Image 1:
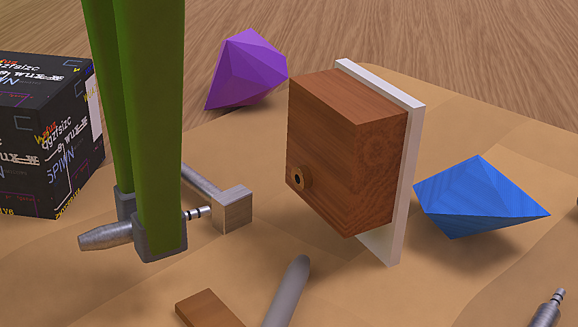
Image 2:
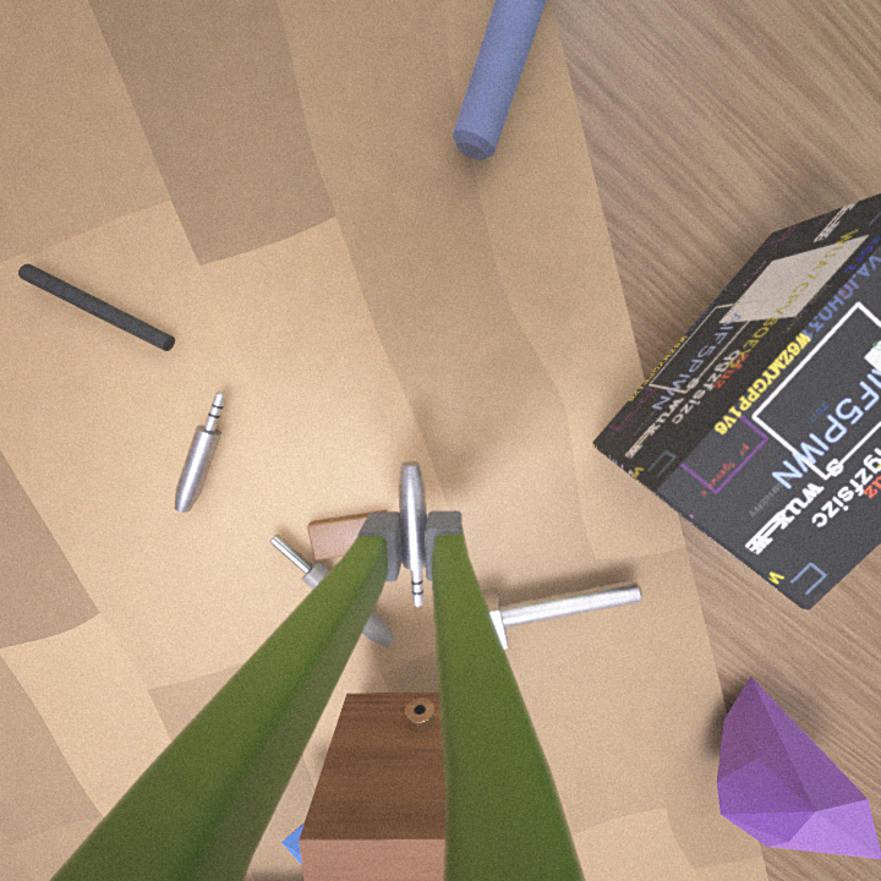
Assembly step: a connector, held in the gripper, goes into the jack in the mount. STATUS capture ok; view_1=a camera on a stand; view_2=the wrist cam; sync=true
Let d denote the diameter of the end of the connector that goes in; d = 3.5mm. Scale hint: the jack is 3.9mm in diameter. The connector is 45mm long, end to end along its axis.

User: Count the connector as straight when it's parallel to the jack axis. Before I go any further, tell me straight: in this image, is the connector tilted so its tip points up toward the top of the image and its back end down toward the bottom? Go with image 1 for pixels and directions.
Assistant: No
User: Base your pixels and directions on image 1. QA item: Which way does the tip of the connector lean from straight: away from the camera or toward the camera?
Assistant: The tip leans 2° away from the camera.
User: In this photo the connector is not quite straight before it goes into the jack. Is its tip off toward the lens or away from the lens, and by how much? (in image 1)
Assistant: Away from the lens, 2°
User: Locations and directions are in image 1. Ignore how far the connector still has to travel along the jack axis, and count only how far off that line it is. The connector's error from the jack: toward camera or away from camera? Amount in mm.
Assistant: Away from camera, 2.4 mm.
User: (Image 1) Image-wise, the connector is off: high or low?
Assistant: Low
